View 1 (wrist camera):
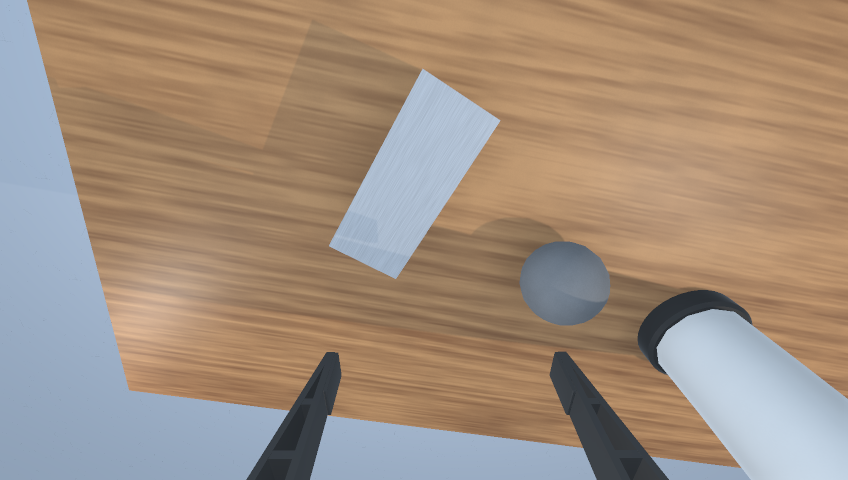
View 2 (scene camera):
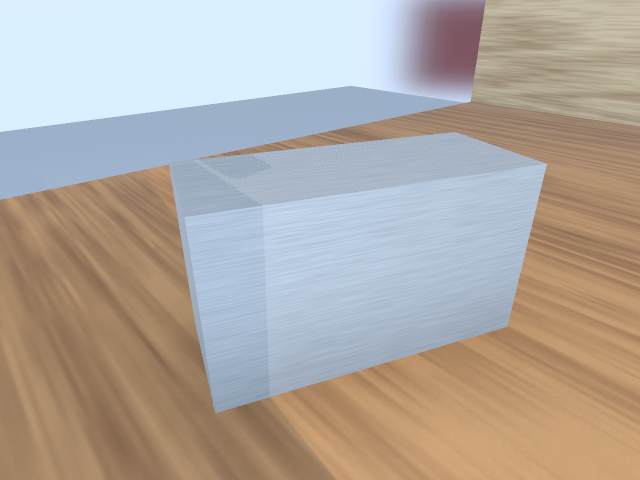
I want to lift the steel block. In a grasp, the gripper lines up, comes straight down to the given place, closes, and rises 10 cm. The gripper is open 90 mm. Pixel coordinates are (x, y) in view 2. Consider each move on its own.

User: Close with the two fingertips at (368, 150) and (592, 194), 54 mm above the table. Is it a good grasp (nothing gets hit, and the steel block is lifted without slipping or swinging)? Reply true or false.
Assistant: false

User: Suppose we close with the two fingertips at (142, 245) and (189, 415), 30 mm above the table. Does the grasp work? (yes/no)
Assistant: no
